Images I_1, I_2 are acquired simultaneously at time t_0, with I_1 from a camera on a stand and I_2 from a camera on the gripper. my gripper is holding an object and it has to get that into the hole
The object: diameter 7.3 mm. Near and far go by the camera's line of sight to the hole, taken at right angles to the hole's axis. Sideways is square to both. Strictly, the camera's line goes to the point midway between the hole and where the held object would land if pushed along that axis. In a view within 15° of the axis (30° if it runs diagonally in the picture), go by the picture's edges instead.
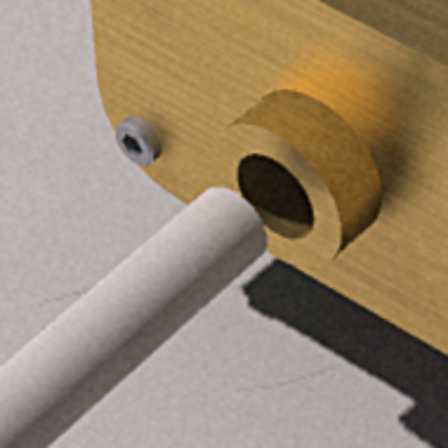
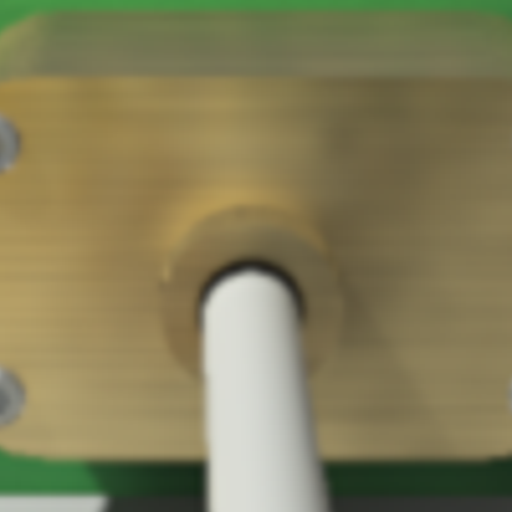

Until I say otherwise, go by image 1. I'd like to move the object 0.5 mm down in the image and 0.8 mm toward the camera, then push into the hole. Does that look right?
No. That move goes the wrong way. Shift the object 0.5 mm down in the image and 0.8 mm away from the camera. Then push it straight in.
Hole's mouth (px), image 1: (275, 197)
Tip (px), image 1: (234, 223)
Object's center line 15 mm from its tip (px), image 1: (119, 323)
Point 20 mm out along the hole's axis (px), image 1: (120, 326)
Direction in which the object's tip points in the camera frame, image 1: [0.61, -0.59, 0.53]
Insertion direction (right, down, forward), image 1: [0.64, -0.58, 0.51]
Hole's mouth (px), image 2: (251, 311)
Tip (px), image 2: (251, 319)
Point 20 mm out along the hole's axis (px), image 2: (249, 391)
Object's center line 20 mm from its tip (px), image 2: (258, 400)
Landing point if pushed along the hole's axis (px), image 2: (251, 299)
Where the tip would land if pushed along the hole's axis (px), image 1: (275, 189)
